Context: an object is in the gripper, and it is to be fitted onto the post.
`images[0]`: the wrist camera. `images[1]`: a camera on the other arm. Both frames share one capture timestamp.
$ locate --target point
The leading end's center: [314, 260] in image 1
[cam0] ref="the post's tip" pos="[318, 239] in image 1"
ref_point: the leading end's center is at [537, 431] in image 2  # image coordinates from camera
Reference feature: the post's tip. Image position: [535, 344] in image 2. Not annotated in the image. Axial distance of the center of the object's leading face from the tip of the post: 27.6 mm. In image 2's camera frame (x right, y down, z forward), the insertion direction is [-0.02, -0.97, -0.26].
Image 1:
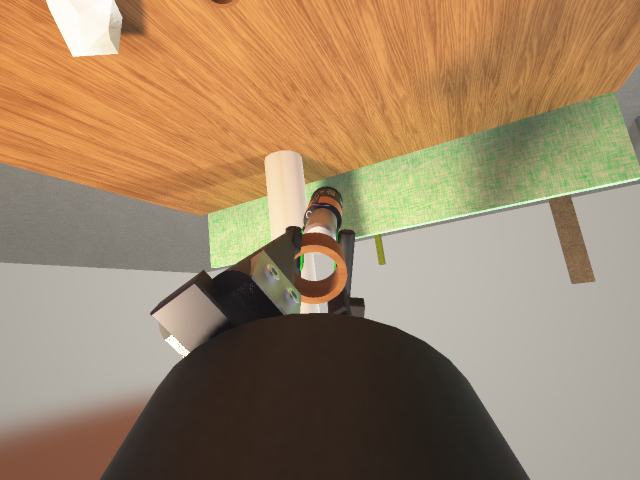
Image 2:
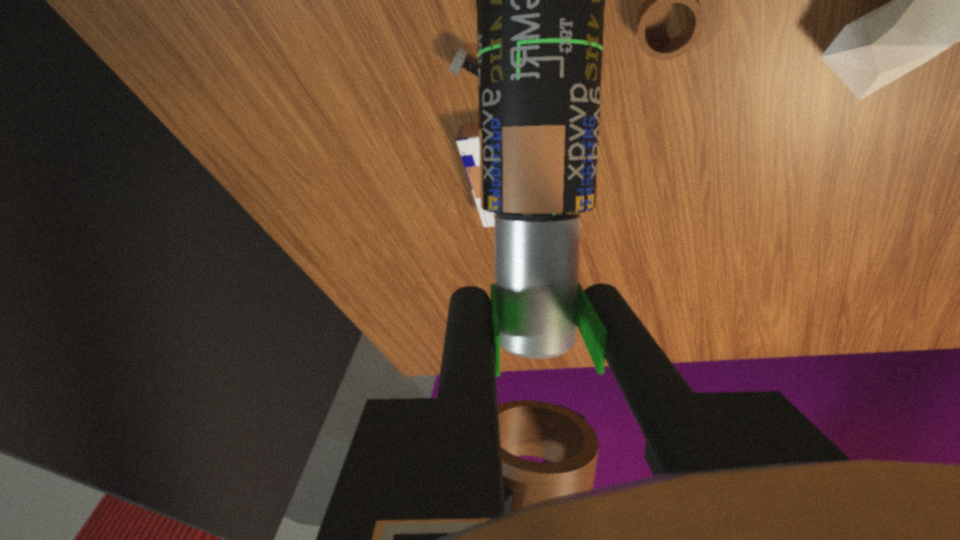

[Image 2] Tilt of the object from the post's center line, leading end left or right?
Right
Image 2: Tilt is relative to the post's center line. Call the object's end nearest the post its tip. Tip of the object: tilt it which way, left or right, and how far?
4.4° to the left
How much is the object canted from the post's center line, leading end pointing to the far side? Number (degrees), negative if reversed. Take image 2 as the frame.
0.9
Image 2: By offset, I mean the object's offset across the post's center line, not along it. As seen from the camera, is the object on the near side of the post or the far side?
near
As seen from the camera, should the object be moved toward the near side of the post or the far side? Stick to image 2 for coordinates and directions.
far
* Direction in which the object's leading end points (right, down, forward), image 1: [0.01, -0.39, 0.92]
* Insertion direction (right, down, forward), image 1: [0.09, -0.38, 0.92]
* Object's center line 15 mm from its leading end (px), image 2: [532, 473]
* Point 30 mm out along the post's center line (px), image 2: [534, 433]
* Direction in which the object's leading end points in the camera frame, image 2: [0.06, -0.97, -0.25]
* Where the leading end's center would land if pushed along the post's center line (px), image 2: [538, 347]
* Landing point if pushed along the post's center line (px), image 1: [317, 243]
